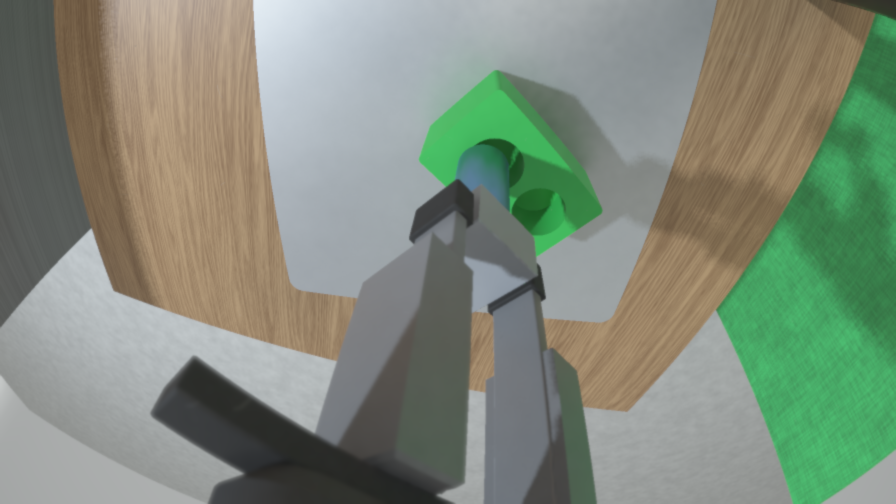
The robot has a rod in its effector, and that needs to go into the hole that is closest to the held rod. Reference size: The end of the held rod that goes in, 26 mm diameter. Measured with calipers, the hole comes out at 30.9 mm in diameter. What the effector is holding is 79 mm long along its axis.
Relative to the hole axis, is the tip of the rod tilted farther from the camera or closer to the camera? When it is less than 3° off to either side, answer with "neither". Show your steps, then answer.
Tip at [483, 167]
50 mm back along its center line: [478, 224]
If it were straight, that would be at [481, 220]
The difference has a component of 3.5 px farther from the camera
At about 2.07 px/mm, that's 3.5 / 2.07 = 1.7 mm
Its back end leans asin(1.7 / 50) = 2° that way, so its tip points closer to the camera
=> neither

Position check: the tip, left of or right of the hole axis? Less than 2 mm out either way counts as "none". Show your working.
Tip at [483, 167], hole at [494, 165]
Gap along the axis ≈ 5.4 mm
Pushed straight in, it lands at [483, 163]
Its miss has a component of 11.7 px left
Scale that way ≈ 1.93 px/mm
Offset = 11.7 / 1.93 = 6.1 mm
=> Left

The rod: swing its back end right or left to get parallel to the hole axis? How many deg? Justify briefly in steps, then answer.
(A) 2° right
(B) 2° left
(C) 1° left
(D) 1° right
Tip at [483, 167]
50 mm back along its center line: [478, 224]
If it were straight, that would be at [481, 220]
The difference has a component of 3.4 px left
At about 2.46 px/mm, that's 3.4 / 2.46 = 1.4 mm
Its back end leans asin(1.4 / 50) = 2° that way, so its tip points right
=> A

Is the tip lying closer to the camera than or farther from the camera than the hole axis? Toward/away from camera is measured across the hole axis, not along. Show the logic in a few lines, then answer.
Tip at [483, 167], hole at [494, 165]
Gap along the axis ≈ 5.4 mm
Pushed straight in, it lands at [483, 163]
Its miss has a component of 2.5 px closer to the camera
Scale that way ≈ 1.74 px/mm
Offset = 2.5 / 1.74 = 1.4 mm
=> Closer

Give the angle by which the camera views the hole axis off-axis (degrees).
25°

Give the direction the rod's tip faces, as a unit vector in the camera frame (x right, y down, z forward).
[0.10, -0.63, 0.77]

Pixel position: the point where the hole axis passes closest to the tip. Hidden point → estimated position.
[494, 170]
